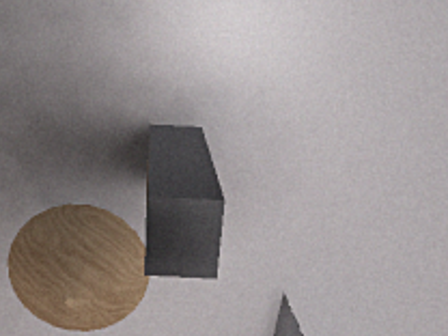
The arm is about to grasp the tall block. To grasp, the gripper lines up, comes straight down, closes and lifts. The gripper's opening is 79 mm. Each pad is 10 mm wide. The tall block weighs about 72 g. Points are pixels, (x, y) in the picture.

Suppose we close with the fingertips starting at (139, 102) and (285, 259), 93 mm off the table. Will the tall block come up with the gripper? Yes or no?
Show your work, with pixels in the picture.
Way in: clear.
The fingers overlap it by 9 mm from their tips.
They only catch its edge, so the first finger pushes it aside.
Answer: No
